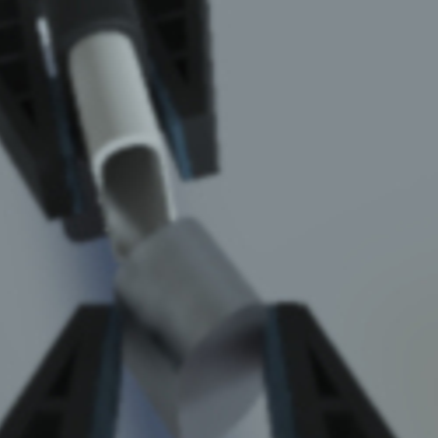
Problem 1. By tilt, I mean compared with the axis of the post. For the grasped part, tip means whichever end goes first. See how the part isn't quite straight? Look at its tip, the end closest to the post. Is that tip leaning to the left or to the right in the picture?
Left
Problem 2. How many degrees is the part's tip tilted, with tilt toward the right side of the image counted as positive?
-20°
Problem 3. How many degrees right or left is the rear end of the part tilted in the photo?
20° right.
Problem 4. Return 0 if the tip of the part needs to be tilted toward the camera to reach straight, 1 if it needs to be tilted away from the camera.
1
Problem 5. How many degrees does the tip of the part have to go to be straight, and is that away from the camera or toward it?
9°, away from the camera
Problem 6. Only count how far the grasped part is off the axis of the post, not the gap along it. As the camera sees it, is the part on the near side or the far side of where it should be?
the far side
